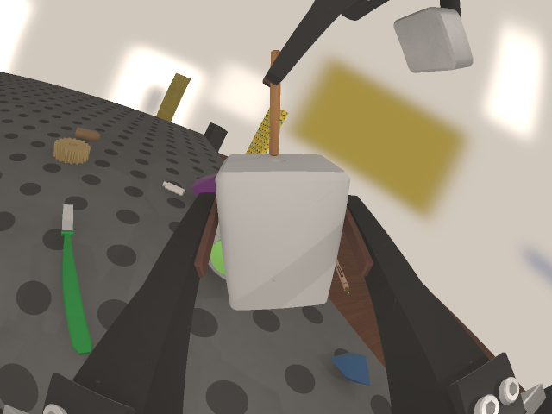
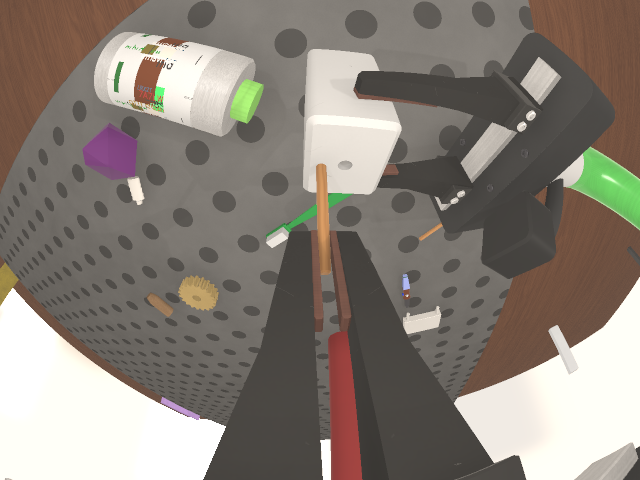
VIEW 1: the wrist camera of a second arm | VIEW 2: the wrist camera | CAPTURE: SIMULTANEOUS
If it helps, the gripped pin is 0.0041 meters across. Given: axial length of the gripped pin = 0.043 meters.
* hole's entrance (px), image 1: (278, 160)
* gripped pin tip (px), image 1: (274, 155)
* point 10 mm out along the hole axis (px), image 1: (279, 133)
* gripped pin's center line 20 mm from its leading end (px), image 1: (275, 106)
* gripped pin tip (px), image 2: (321, 165)
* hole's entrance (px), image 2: (345, 165)
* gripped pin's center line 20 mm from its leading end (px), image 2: (322, 209)
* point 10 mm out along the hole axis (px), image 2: (347, 185)
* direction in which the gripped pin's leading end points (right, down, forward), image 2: [-0.02, -0.91, 0.41]
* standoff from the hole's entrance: 0 mm
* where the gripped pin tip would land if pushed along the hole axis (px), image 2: (321, 165)
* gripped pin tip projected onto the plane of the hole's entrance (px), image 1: (274, 155)
